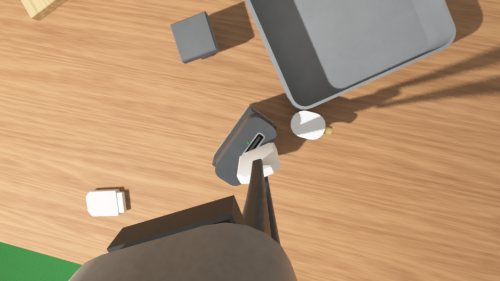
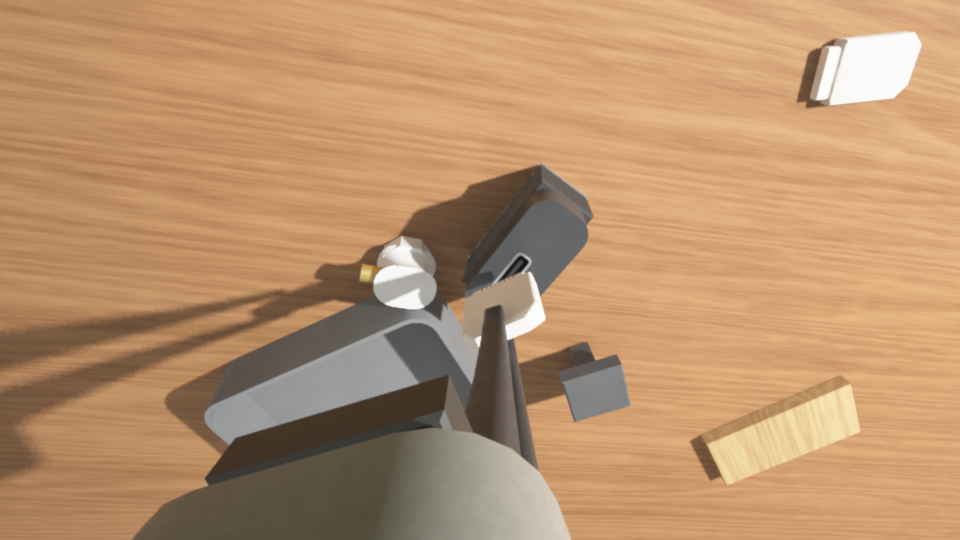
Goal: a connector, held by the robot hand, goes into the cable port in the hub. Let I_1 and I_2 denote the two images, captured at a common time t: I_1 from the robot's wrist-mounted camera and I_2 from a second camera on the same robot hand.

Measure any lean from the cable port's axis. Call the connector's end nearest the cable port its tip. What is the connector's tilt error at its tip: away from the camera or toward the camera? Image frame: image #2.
The tip is off by 5° away from the camera.
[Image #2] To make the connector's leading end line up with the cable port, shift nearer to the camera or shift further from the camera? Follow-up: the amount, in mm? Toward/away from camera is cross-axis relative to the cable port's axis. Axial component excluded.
0.2 mm further
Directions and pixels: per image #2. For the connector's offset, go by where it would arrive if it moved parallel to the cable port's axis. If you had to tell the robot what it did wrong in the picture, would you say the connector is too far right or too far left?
I'd say it's too far left.
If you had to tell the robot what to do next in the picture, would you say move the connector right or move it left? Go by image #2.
I'd say move it right.
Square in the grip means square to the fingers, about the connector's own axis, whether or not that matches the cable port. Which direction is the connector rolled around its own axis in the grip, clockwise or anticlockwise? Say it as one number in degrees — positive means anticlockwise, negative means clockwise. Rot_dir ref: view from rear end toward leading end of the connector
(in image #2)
+6
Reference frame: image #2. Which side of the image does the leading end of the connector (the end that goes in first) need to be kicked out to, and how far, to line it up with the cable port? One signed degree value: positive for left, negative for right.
-4°
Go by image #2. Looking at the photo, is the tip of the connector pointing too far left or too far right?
It's pointing too far left.
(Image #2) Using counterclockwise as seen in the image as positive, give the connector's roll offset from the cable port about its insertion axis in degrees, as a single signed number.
-29
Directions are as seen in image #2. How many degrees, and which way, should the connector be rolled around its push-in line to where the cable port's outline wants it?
29° counterclockwise.
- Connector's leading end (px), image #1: (258, 150)
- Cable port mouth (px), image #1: (253, 146)
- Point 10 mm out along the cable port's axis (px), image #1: (254, 149)
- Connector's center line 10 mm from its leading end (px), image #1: (258, 155)
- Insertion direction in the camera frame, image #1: [-0.06, -0.23, 0.97]
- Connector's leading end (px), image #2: (500, 287)
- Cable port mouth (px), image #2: (508, 277)
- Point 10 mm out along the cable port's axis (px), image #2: (507, 287)
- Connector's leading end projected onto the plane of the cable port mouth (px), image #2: (501, 276)
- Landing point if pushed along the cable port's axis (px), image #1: (256, 147)
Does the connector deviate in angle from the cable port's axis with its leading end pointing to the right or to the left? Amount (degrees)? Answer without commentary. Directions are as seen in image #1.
6° right
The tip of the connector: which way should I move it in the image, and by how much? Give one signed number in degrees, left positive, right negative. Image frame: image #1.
6°
